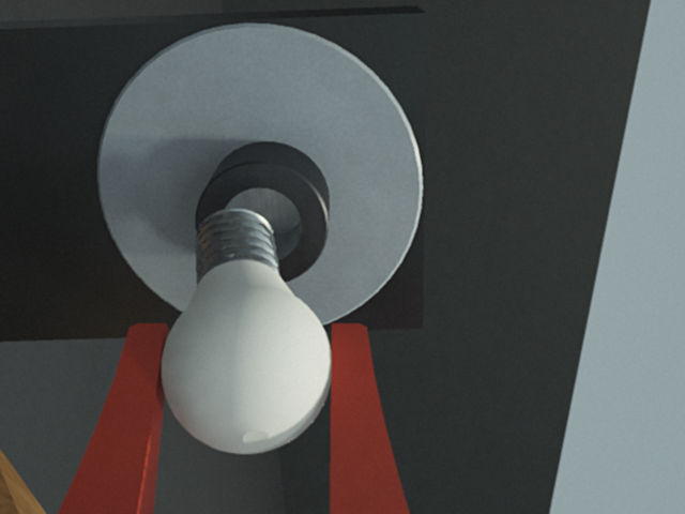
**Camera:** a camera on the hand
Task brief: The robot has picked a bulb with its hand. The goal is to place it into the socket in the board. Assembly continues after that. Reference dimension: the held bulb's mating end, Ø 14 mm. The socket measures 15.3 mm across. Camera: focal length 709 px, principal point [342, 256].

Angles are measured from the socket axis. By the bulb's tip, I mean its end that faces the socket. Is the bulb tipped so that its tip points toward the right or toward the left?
Its tip points toward the left.

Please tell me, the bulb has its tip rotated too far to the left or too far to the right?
Too far to the left.

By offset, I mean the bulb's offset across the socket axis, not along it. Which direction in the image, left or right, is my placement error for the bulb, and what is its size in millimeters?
Left, 4.2 mm

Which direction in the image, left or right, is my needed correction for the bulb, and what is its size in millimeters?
Right, 4.2 mm

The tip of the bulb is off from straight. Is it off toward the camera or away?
toward

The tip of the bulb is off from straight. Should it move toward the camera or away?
away

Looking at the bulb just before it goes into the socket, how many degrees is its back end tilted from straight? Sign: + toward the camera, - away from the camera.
-15°
